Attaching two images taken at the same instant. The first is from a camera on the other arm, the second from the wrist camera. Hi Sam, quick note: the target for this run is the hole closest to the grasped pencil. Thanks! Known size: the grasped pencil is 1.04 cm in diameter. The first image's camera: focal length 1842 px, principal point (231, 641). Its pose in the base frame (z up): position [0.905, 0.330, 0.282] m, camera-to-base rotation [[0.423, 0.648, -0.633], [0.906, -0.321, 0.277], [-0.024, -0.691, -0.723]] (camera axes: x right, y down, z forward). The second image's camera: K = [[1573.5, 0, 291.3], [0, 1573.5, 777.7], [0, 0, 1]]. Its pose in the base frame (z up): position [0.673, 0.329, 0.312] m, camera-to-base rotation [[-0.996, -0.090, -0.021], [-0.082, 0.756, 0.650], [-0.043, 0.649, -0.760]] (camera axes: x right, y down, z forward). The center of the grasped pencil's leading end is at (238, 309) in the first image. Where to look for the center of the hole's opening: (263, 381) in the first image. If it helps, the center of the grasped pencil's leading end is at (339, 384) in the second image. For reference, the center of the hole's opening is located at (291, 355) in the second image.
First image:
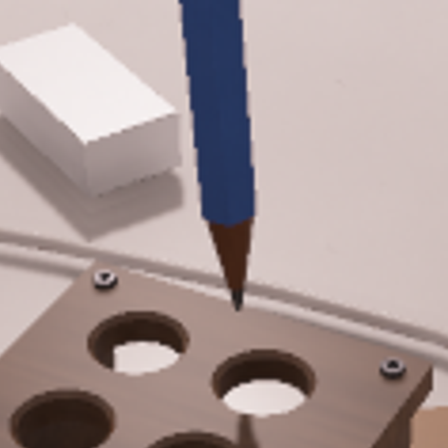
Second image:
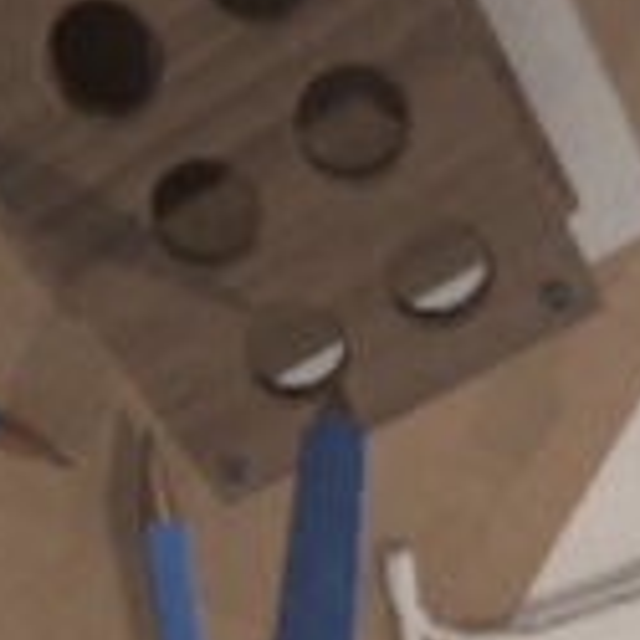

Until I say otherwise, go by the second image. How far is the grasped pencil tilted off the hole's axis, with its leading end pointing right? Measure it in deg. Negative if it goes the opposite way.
1

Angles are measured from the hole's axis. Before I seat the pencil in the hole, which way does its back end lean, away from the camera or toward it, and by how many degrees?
Toward the camera, by 4 degrees.

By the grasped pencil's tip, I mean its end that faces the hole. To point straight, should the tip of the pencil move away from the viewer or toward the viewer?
toward

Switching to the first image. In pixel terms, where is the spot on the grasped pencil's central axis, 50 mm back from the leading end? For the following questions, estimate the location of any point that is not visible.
(214, 52)

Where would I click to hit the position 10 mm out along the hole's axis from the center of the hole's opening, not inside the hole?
(263, 334)

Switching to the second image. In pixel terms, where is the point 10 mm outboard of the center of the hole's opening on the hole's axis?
(288, 384)

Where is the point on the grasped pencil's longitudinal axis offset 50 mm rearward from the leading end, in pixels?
(324, 539)

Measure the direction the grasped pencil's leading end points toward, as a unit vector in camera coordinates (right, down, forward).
[0.06, -0.59, 0.80]

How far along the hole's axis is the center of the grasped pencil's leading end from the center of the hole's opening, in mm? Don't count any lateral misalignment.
10.5 mm

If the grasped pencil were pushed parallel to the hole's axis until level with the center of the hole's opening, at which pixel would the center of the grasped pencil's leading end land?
(341, 353)

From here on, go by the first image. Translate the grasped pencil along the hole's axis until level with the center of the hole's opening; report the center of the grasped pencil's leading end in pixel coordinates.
(239, 358)
